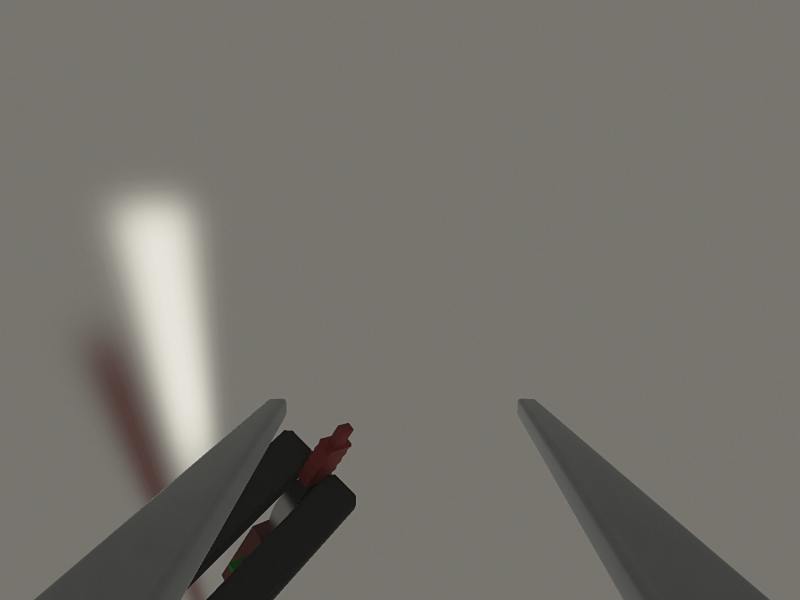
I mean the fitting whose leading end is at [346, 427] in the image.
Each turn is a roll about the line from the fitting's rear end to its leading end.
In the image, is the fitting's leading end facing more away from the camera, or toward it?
Toward
